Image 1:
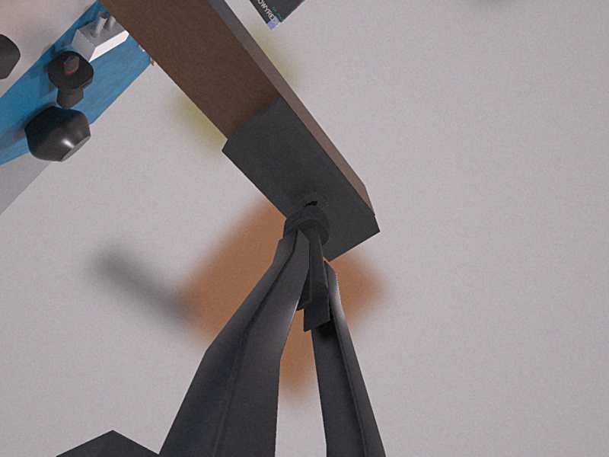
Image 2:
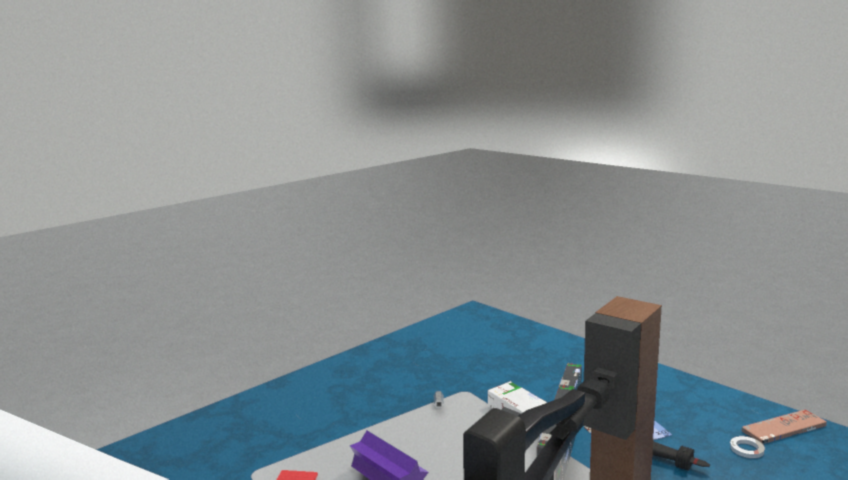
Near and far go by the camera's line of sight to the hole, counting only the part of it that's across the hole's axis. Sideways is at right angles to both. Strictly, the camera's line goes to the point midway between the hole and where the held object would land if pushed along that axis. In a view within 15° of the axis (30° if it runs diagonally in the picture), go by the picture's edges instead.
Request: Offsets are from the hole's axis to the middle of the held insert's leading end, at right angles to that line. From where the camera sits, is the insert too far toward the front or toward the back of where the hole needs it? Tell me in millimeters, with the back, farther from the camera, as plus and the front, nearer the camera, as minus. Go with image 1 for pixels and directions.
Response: +1.2 mm
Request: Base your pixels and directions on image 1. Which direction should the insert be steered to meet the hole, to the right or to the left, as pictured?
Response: It should be steered to the right.
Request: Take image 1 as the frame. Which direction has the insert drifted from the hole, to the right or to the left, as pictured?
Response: It has drifted to the left.
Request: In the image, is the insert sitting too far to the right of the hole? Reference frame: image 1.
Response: No
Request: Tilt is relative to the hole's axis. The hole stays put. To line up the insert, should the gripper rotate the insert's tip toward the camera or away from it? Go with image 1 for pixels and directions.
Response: Rotate the tip 2° toward the camera.
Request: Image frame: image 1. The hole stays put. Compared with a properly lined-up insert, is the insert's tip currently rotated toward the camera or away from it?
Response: The tip is rotated 2° away from the camera.
